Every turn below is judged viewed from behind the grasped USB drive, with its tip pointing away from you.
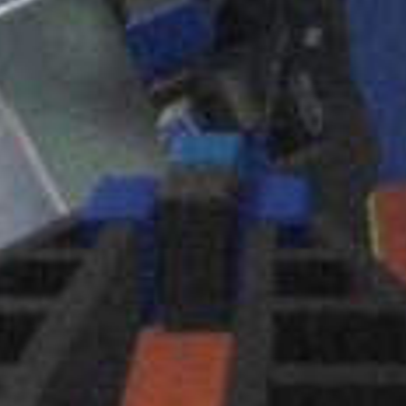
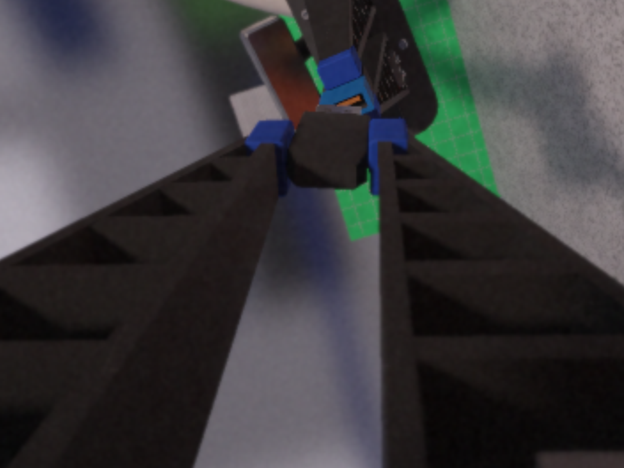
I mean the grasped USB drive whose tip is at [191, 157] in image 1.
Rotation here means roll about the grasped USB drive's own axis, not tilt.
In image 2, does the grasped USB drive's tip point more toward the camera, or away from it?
away
